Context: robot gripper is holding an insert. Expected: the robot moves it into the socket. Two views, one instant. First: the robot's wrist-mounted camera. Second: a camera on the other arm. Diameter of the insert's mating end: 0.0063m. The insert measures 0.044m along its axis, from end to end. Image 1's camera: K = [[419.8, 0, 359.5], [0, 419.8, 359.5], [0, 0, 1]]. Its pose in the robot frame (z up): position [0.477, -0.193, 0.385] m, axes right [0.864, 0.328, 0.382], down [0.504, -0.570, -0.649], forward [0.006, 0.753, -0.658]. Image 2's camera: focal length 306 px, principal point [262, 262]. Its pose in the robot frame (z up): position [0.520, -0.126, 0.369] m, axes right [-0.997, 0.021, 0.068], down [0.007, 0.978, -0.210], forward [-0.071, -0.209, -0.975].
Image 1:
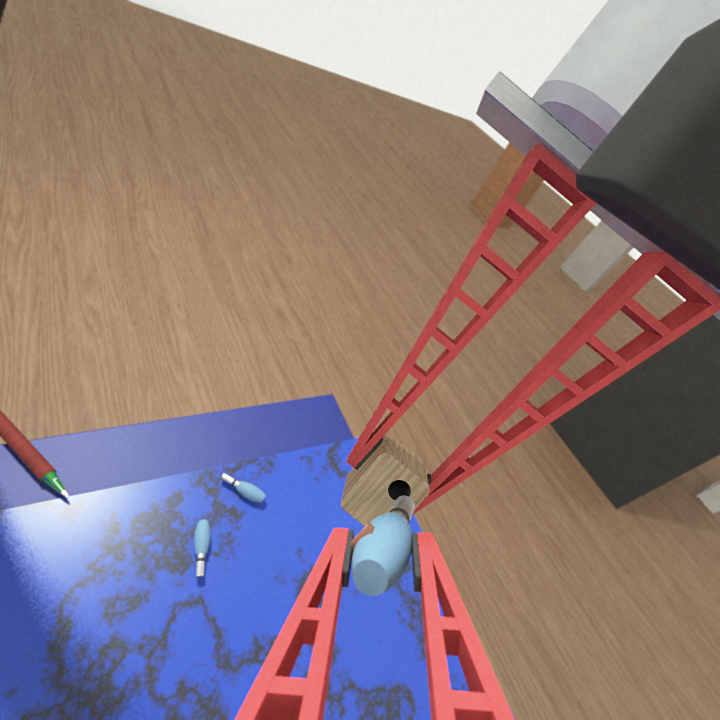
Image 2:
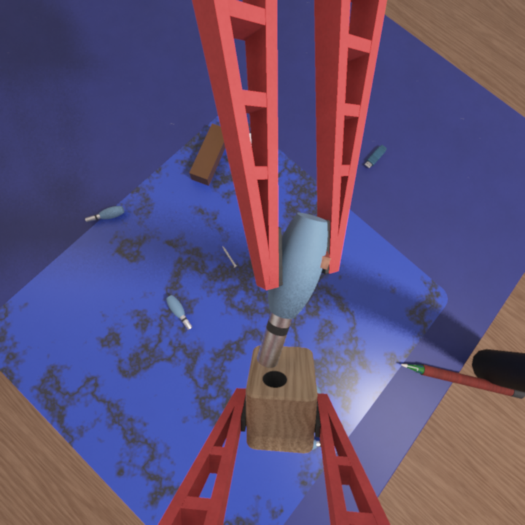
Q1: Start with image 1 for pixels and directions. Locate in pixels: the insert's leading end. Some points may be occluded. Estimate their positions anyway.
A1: [404, 505]
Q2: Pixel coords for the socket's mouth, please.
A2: [399, 490]
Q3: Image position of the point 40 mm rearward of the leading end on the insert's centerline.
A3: [374, 568]
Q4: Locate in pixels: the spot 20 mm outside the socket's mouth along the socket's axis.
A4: [401, 523]
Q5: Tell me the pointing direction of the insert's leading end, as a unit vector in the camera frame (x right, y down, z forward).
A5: [0.27, -0.01, 0.96]
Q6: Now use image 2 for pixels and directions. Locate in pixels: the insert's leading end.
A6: [267, 360]
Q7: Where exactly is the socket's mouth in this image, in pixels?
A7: [274, 379]
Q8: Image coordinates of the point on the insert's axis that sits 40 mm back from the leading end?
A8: [307, 232]
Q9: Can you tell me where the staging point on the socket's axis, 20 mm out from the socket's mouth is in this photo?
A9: [276, 320]
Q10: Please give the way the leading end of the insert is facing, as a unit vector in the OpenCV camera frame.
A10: [-0.25, 0.91, 0.32]
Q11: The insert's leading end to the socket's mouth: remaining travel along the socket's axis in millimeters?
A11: 6 mm
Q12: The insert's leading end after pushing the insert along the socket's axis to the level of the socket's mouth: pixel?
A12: [266, 377]
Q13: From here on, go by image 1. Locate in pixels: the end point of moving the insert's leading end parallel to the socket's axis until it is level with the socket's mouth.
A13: [404, 496]
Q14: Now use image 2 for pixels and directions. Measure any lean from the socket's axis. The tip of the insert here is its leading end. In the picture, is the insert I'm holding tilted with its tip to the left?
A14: Yes
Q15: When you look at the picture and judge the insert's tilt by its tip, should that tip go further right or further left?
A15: The tip should go further right.
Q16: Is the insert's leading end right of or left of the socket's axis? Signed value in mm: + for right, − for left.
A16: -2
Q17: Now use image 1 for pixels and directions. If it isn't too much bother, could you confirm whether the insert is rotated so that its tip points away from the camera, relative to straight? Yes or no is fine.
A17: Yes
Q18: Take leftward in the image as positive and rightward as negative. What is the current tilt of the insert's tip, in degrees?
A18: -11°
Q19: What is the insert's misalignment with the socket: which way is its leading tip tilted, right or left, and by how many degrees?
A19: Right, 11 degrees
